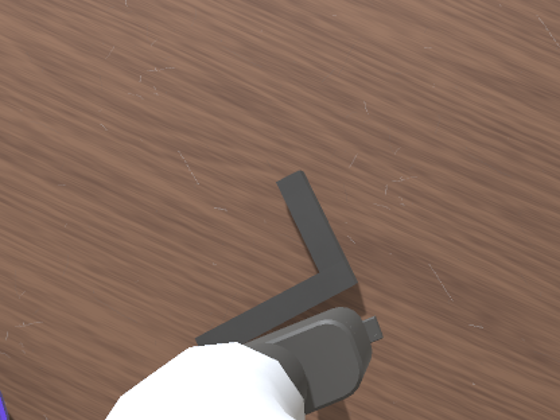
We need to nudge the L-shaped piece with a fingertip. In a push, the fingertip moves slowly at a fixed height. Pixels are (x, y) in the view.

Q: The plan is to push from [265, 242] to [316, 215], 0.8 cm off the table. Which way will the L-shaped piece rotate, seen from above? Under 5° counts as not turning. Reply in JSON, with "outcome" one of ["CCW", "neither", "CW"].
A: {"outcome": "CW"}
